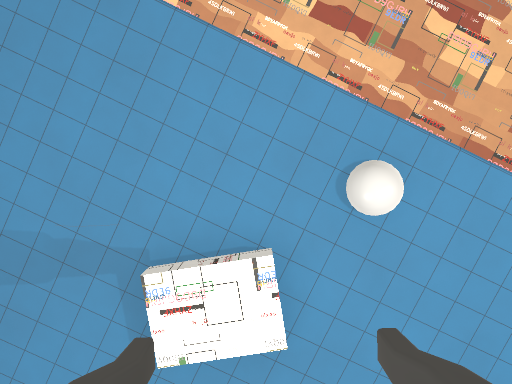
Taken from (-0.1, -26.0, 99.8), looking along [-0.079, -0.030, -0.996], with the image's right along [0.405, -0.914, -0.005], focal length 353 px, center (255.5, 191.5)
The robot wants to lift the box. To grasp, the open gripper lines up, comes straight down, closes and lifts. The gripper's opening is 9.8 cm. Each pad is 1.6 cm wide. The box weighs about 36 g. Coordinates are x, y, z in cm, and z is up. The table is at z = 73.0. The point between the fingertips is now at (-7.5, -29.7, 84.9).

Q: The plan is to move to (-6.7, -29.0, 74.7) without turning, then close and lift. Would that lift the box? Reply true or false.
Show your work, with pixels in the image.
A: Open fingertips: (190, 264) and (325, 258)
Their height above the table: 1.7 cm
Way in: a finger hits the box at (177, 269).
Answer: false
